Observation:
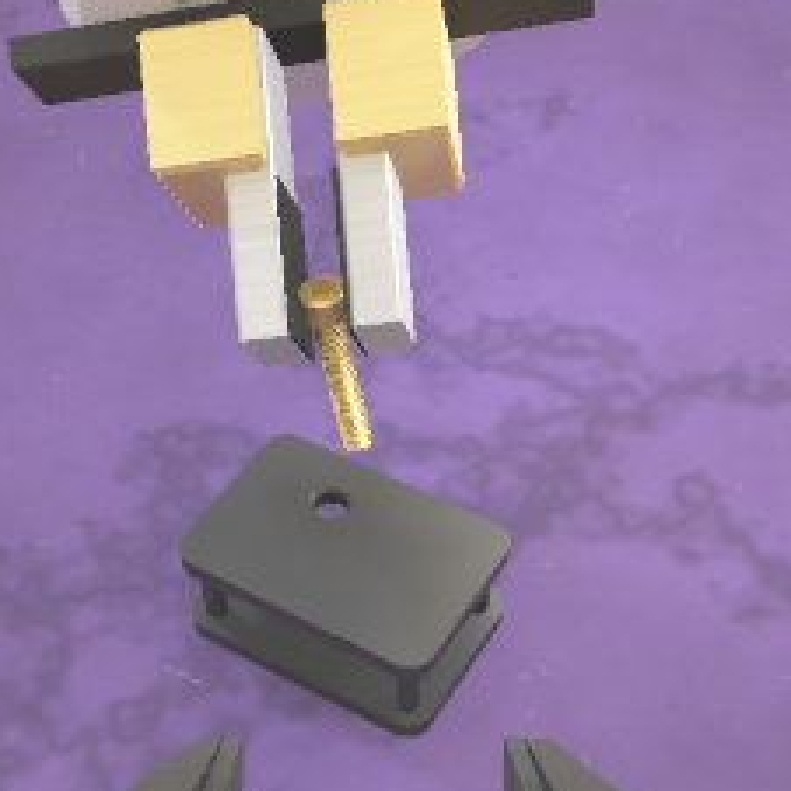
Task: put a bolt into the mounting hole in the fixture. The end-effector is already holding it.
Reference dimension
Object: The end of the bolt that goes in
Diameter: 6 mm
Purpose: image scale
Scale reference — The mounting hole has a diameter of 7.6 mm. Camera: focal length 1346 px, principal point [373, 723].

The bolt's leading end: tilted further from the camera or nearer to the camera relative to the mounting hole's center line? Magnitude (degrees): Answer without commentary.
nearer, 6.0 degrees

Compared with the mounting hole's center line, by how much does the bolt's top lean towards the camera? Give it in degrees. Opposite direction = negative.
-6.0

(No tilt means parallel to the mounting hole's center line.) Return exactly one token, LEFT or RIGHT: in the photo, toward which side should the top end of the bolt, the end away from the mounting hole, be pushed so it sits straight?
RIGHT

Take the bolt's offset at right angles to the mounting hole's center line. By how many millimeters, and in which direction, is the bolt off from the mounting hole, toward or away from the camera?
2.9 mm toward the camera

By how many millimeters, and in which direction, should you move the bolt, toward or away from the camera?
2.9 mm away from the camera

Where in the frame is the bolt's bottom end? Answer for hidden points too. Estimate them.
[357, 443]

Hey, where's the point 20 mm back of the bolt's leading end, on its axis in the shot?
[337, 359]

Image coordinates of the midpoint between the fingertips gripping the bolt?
[329, 346]

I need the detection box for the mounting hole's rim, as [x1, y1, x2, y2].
[312, 489, 347, 516]

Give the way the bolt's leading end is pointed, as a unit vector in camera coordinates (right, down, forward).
[0.17, 0.61, 0.78]

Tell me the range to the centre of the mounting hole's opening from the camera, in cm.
28.5 cm

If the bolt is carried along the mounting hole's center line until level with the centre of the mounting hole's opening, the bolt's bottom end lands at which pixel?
[359, 512]
